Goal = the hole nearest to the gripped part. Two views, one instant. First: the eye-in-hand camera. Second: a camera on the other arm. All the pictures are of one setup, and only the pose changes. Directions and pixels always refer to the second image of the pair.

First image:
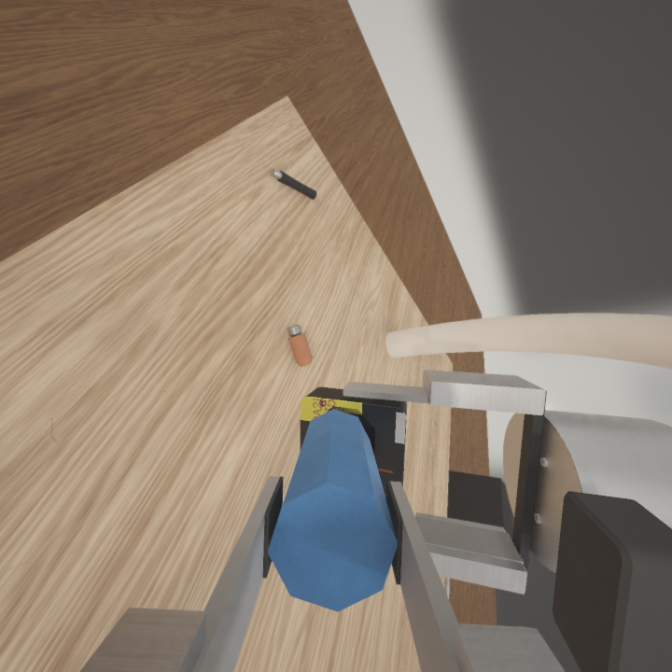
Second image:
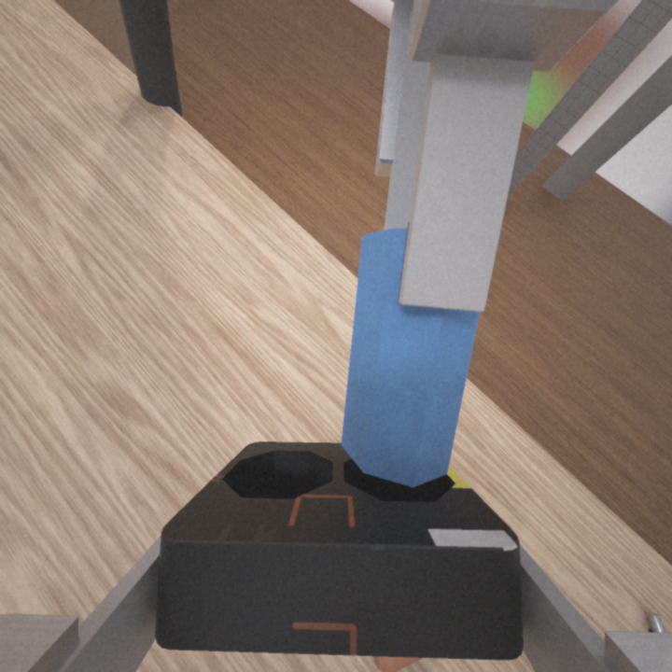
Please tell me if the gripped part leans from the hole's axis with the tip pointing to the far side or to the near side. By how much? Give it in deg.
far side, 14 deg

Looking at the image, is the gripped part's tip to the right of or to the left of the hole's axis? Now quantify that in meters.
left, 0.0006 m

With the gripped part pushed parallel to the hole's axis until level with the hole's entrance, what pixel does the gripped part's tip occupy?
(393, 468)

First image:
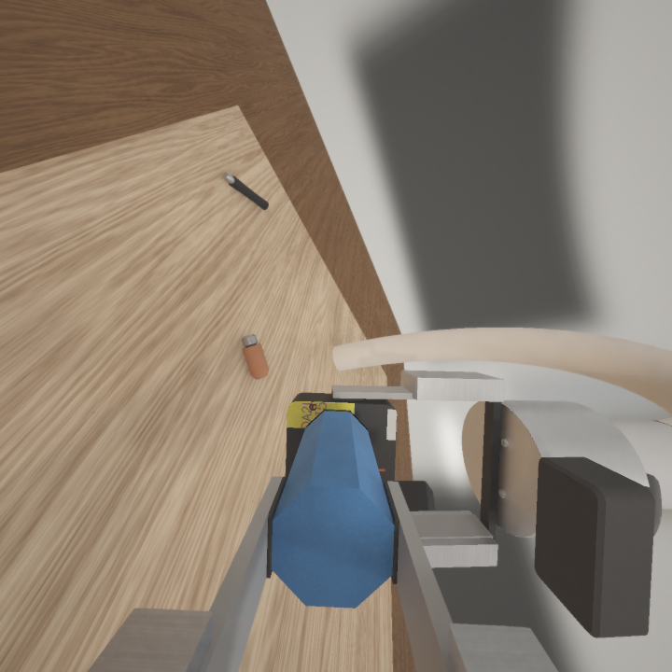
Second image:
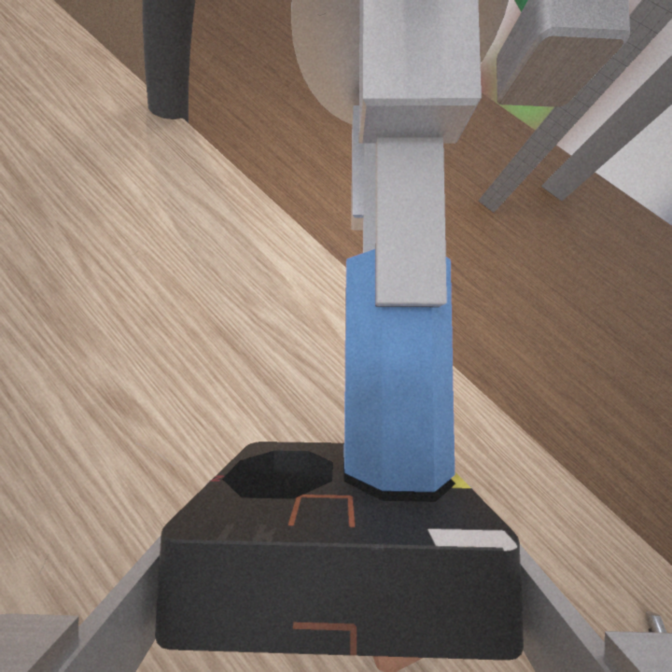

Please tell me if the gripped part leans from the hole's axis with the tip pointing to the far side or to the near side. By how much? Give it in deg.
0 deg

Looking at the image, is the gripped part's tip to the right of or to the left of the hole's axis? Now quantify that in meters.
0.0000 m

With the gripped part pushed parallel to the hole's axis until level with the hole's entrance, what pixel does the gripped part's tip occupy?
(394, 472)

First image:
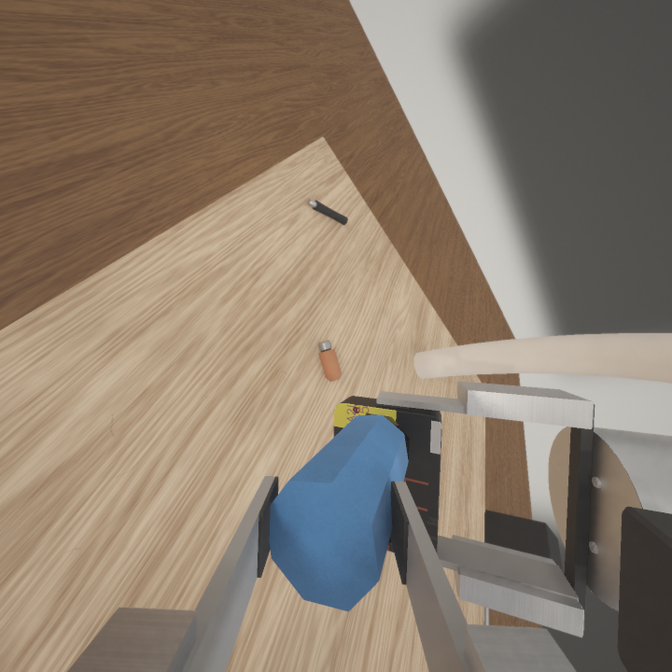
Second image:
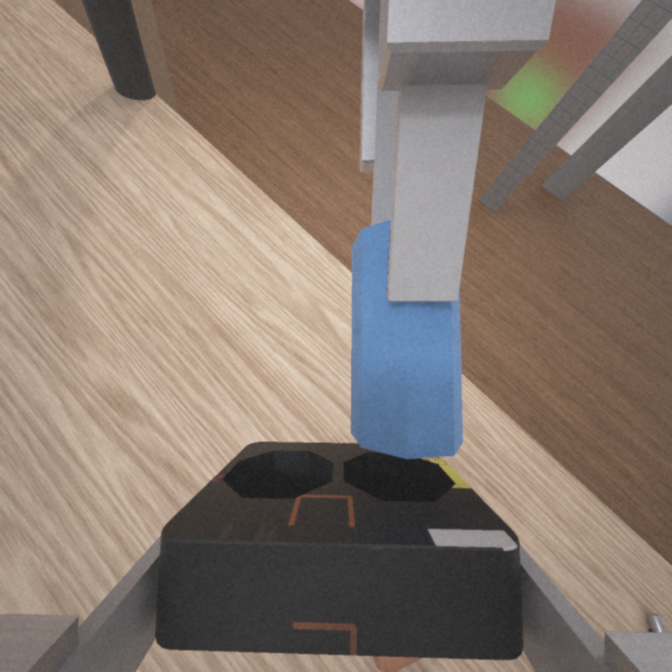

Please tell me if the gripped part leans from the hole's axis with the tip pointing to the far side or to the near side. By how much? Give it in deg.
0 deg

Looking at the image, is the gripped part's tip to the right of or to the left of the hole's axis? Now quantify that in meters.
right, 0.0034 m

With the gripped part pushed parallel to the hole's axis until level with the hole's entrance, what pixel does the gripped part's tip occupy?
(404, 472)

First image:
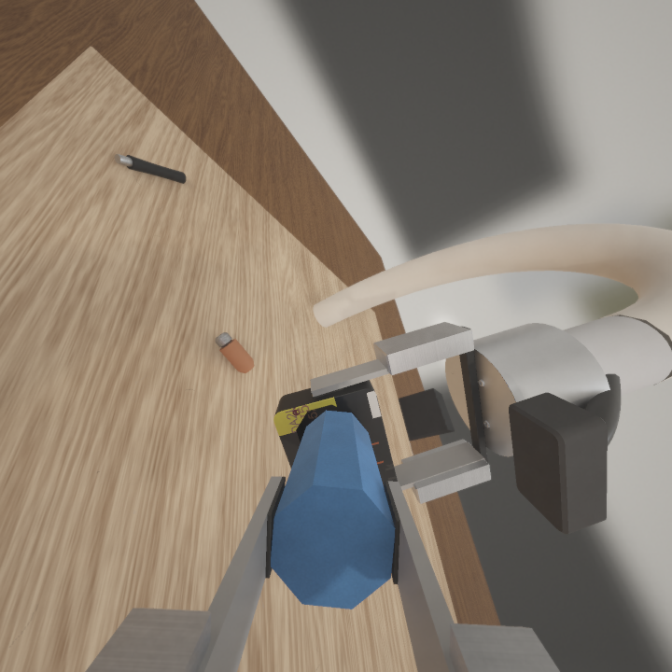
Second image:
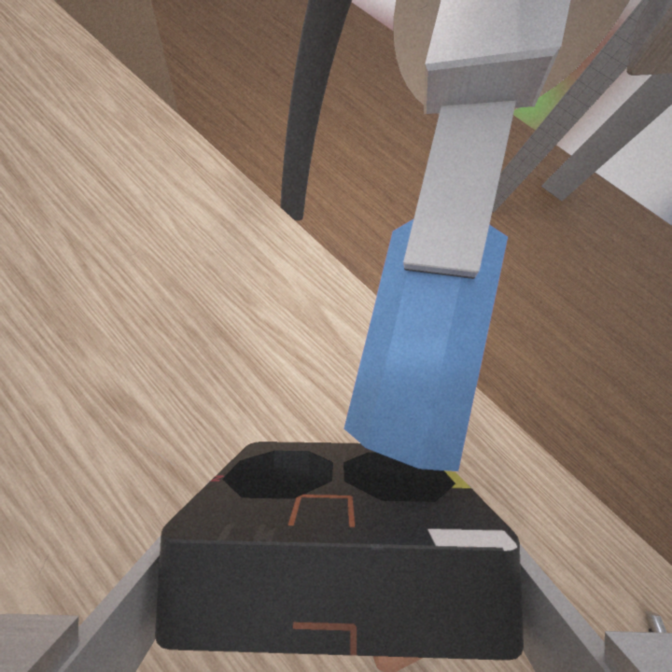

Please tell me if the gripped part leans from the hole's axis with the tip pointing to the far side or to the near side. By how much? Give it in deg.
near side, 4 deg

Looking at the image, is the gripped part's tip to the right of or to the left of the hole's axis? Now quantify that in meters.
right, 0.0015 m

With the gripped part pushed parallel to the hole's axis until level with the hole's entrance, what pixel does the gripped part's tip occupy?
(399, 478)
